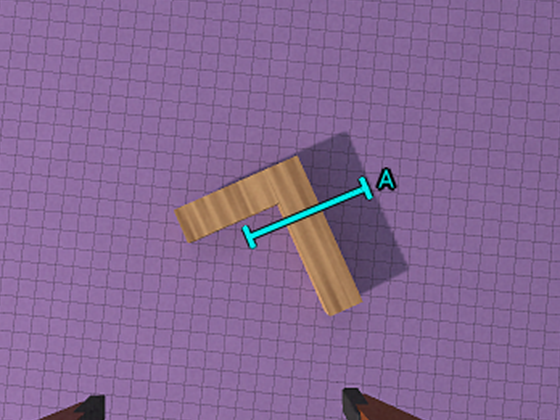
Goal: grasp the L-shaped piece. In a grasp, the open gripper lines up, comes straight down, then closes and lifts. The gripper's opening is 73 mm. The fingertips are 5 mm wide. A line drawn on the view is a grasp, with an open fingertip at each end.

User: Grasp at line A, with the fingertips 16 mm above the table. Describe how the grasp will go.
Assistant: It's held firmly, and lifts cleanly.
